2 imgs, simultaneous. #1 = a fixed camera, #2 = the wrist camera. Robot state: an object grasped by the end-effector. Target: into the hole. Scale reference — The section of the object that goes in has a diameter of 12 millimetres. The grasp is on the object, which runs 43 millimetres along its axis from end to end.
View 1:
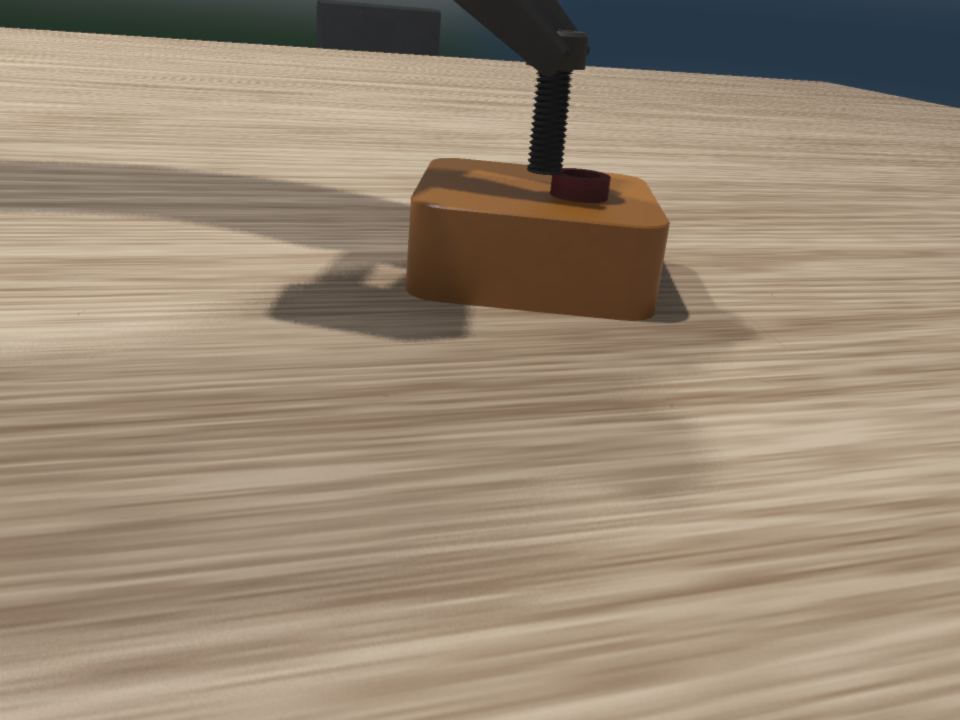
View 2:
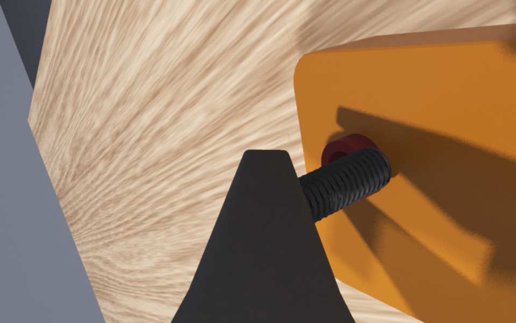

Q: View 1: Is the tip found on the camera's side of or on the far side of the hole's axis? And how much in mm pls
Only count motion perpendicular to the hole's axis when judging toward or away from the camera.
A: 4 mm to the camera's side

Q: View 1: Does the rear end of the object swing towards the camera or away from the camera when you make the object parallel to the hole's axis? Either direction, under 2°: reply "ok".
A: ok
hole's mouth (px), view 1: (581,173)
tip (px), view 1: (544,171)
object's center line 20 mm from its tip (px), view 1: (551,108)
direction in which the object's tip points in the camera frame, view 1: [-0.08, 0.92, 0.37]
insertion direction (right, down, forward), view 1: [-0.09, 0.92, 0.38]
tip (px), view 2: (374,166)
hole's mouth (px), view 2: (343,172)
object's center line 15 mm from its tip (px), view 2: (335,185)
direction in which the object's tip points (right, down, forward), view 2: [0.79, -0.31, 0.53]
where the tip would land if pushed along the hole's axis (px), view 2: (375,166)
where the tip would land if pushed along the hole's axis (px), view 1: (544,172)
